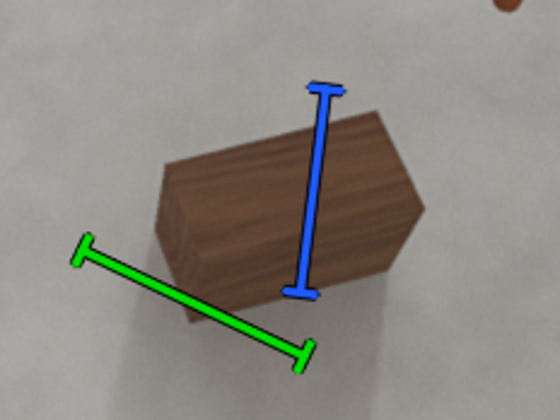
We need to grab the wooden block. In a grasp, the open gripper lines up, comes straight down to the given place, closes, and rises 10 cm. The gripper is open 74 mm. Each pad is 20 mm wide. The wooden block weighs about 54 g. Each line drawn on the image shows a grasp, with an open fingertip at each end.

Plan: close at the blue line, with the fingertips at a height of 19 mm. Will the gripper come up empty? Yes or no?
No
